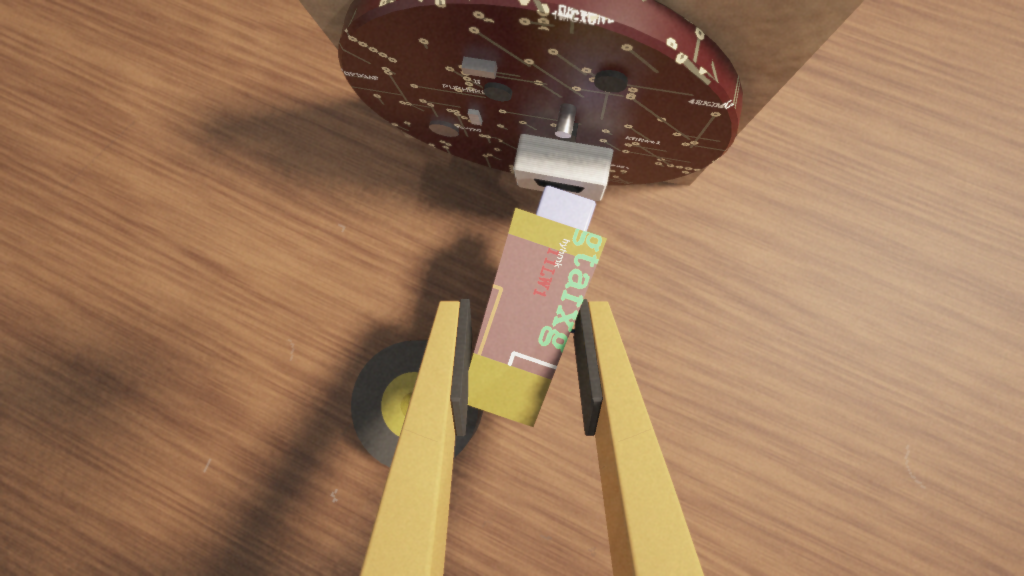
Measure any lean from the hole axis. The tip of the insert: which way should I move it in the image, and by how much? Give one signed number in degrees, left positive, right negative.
7°
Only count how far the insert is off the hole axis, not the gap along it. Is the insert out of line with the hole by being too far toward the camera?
Yes
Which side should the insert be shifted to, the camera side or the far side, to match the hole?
The far side, 5 mm.
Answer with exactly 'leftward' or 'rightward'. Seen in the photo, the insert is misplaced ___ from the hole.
rightward
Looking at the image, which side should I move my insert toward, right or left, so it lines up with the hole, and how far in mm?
Left, 3 mm
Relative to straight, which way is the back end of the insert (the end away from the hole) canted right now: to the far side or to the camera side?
Far side
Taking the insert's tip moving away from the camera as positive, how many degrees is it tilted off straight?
-2°
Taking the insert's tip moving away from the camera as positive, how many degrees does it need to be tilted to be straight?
2°
